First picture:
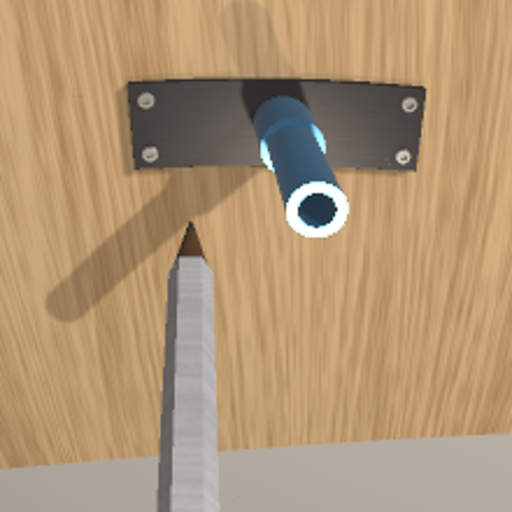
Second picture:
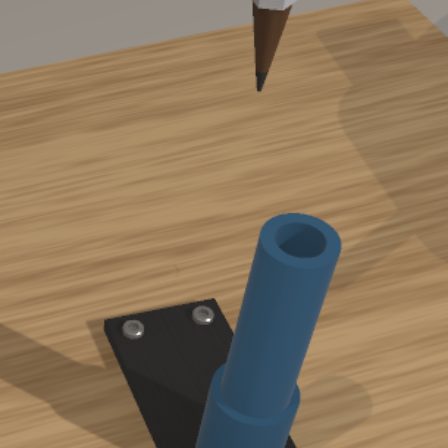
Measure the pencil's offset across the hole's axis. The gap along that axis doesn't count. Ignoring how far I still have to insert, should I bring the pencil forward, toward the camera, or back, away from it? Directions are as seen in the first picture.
I should bring it back.

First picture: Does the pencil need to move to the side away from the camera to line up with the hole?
Yes

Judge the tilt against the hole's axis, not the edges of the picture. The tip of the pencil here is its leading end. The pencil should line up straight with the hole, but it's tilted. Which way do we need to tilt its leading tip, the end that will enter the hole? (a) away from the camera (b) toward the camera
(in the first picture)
a

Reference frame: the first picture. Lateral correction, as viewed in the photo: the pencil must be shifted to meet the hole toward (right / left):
Right

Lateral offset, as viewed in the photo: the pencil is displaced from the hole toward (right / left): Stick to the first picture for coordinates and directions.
Left

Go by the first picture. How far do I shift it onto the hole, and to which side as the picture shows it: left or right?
28 mm to the right
